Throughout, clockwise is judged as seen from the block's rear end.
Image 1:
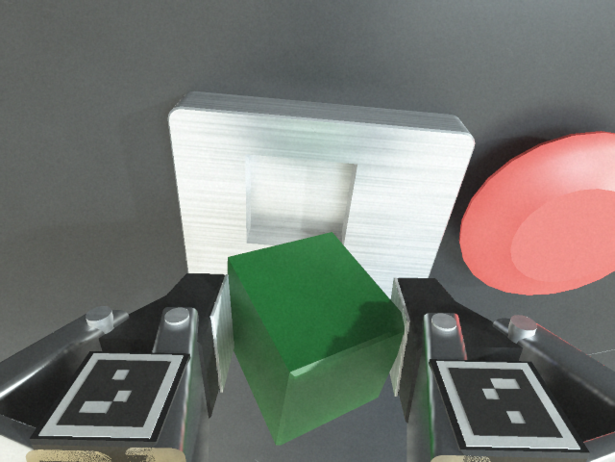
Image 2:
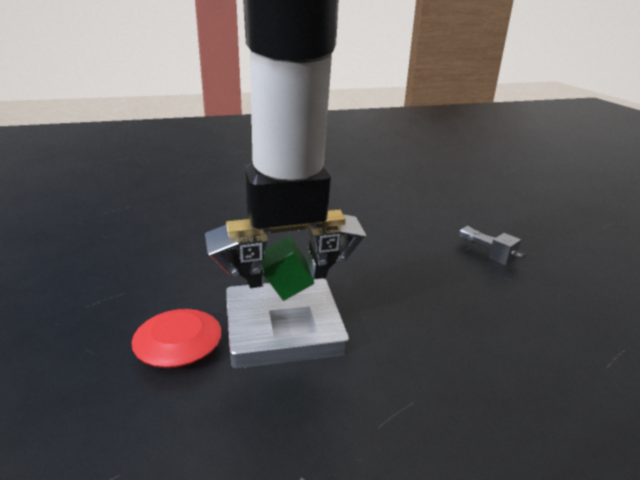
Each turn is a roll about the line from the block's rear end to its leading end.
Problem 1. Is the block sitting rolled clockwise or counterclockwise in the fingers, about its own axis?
Clockwise

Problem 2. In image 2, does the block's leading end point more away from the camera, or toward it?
Away
